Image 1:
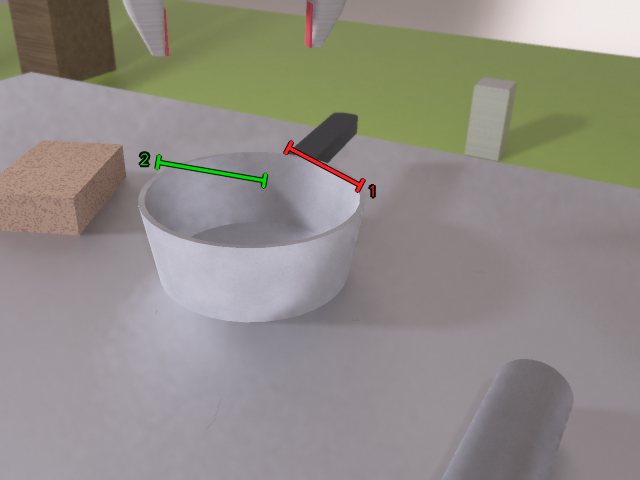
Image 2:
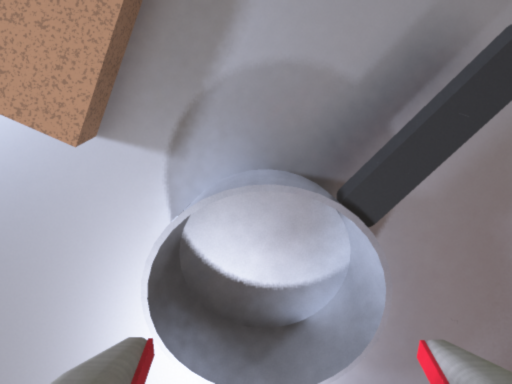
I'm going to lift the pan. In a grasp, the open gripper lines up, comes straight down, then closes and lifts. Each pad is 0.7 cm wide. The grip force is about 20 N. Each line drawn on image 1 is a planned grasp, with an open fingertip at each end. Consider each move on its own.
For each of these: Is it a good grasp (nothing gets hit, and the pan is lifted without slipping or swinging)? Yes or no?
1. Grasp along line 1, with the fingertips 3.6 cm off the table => No
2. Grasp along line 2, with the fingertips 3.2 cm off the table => No
